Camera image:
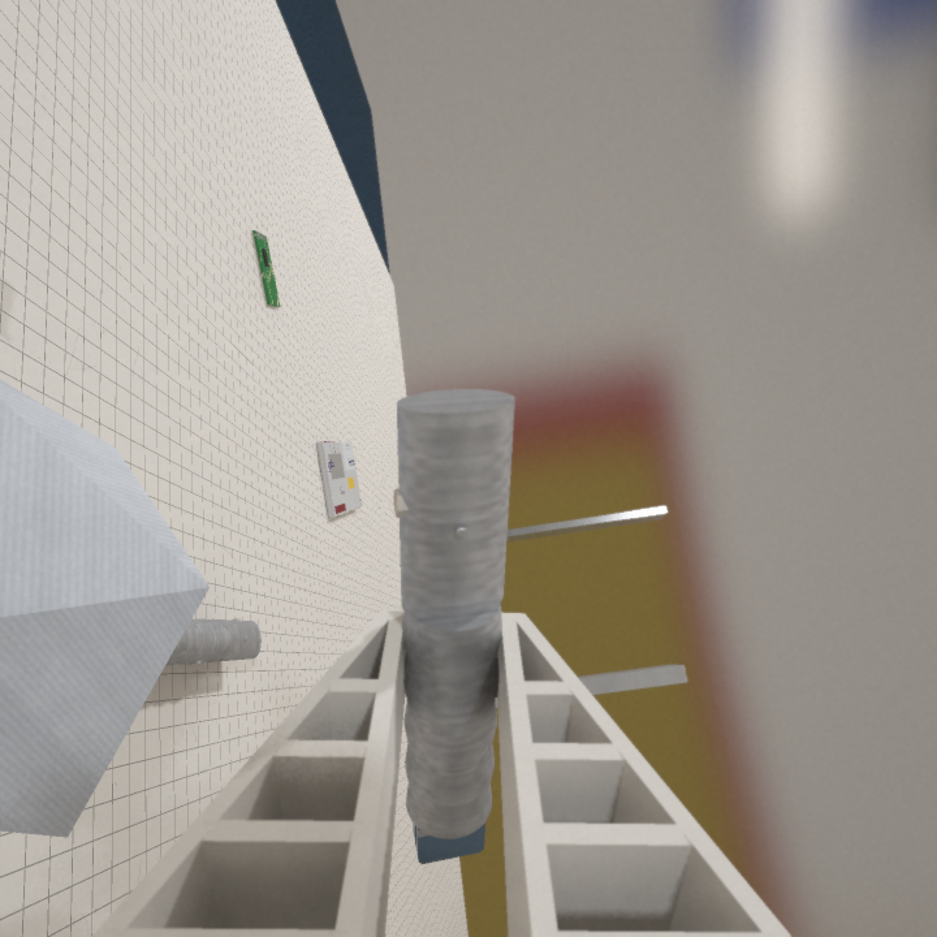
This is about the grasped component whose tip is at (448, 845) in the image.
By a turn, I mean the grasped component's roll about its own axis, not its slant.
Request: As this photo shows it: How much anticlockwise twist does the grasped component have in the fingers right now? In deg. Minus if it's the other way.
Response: +13

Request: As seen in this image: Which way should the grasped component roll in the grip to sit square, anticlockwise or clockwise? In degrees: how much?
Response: 13° clockwise

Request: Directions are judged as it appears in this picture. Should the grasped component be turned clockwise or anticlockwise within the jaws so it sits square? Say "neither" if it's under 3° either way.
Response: Clockwise

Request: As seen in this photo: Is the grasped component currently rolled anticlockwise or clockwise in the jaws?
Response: Anticlockwise
